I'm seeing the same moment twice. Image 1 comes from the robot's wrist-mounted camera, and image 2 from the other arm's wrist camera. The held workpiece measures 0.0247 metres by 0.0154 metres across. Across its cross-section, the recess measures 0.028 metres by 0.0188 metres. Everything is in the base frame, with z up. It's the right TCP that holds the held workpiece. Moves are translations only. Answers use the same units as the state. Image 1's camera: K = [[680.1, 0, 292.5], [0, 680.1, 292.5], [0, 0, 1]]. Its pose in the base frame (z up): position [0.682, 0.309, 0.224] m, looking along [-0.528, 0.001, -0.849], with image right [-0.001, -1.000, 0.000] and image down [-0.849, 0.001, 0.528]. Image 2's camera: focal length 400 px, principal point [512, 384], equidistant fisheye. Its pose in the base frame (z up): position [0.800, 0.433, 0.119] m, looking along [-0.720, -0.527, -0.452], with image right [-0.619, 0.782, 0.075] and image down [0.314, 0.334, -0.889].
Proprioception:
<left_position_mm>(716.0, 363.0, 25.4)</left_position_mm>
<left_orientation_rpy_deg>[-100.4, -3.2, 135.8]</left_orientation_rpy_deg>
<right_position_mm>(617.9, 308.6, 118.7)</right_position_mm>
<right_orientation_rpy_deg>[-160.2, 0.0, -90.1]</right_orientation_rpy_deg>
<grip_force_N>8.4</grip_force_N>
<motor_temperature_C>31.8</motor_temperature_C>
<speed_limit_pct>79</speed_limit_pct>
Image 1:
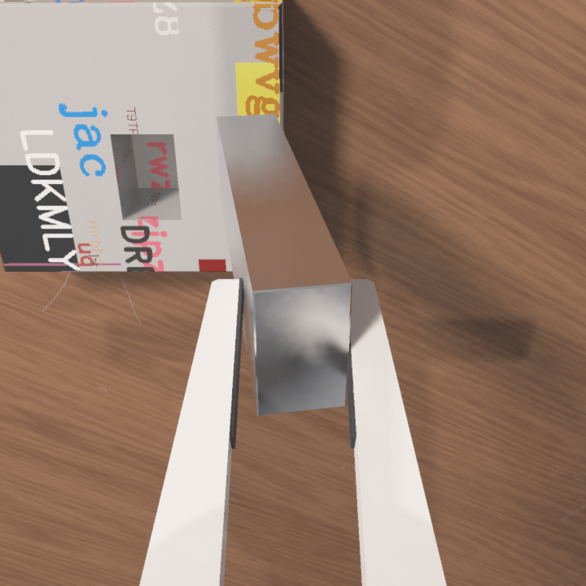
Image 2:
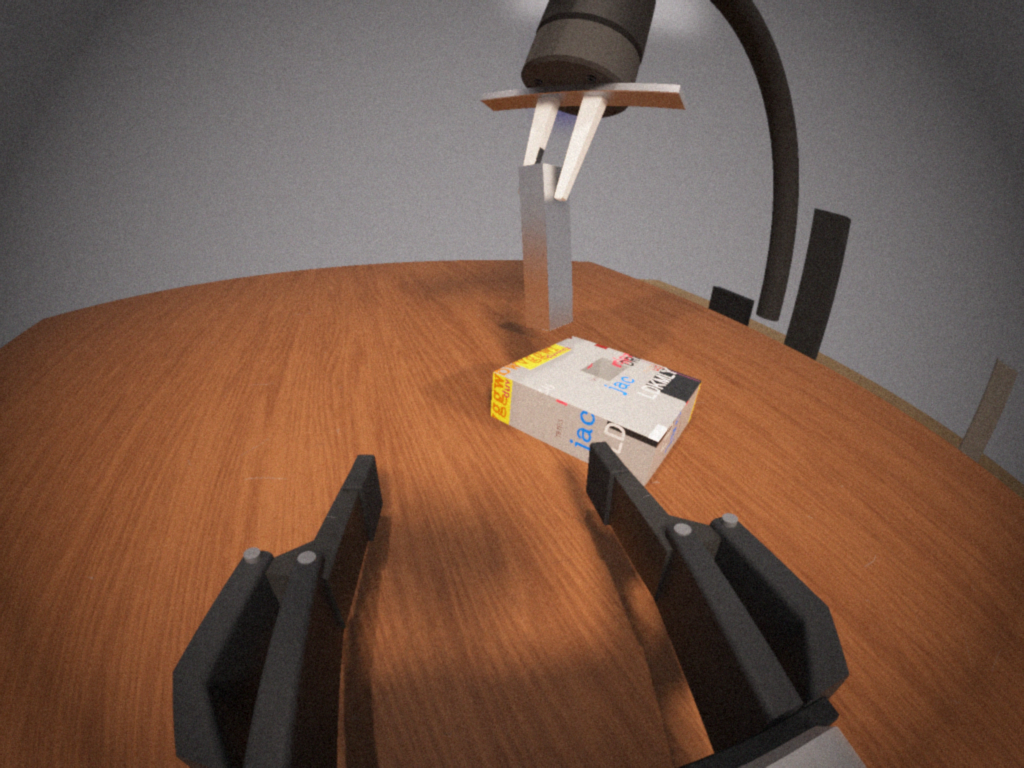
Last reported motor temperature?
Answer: 31.8 C

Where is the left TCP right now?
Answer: (716.0, 363.0, 25.4)
